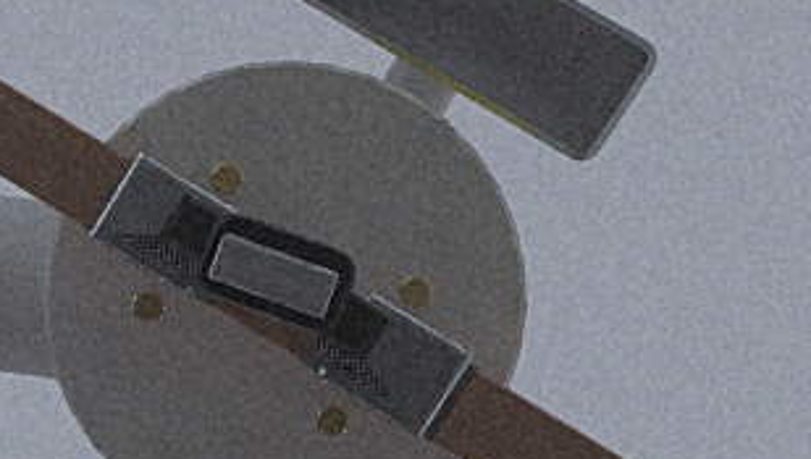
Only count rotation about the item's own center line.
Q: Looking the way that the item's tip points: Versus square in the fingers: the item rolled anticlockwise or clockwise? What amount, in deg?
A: Clockwise, 11.3 deg

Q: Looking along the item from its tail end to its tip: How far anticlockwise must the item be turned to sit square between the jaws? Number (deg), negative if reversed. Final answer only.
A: +11.3

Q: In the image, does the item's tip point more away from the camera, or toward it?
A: Toward

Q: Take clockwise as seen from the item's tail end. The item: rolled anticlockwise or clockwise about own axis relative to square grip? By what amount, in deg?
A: Clockwise, 11.3 deg

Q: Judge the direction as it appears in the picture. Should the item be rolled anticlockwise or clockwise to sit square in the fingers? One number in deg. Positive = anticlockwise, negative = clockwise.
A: -11.3
